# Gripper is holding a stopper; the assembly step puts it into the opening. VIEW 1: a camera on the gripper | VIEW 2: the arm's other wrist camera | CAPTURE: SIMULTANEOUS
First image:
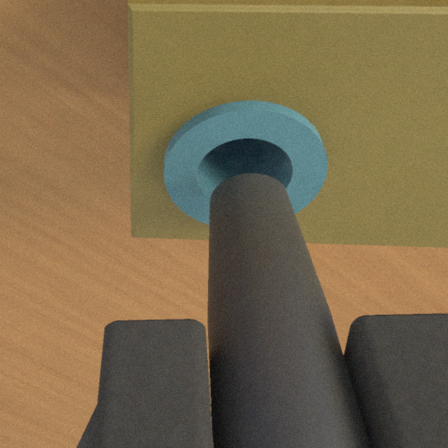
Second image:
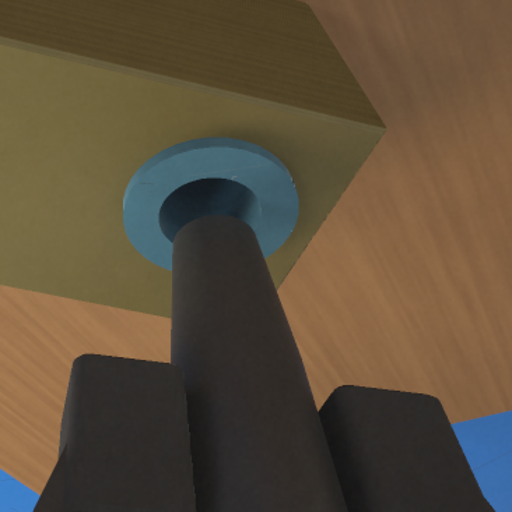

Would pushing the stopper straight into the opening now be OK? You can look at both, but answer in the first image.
Yes. It's lined up and straight, so guide it straight in.
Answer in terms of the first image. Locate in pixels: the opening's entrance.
x=244, y=174
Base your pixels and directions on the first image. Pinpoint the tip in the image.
x=248, y=201
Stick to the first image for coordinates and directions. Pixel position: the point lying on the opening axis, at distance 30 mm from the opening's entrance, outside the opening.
x=272, y=348
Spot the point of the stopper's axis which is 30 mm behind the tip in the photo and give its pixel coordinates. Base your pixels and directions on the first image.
x=281, y=399
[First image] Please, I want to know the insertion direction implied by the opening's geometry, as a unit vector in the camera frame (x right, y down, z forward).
[0.06, -0.62, 0.78]
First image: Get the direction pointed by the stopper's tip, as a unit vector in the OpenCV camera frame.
[0.06, -0.62, 0.78]
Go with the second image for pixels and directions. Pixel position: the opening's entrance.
x=209, y=217
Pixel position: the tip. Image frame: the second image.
x=214, y=245
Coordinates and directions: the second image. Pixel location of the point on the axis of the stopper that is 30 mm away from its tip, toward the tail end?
x=249, y=455
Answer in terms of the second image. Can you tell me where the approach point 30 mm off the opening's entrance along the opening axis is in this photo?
x=240, y=401
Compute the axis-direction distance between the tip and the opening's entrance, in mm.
6.0 mm
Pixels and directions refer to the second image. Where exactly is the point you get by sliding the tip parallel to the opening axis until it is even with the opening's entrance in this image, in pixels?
x=209, y=217
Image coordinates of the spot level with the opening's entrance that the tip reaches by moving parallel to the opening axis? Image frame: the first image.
x=244, y=174
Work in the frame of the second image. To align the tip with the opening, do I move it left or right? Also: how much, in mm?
0.0 mm
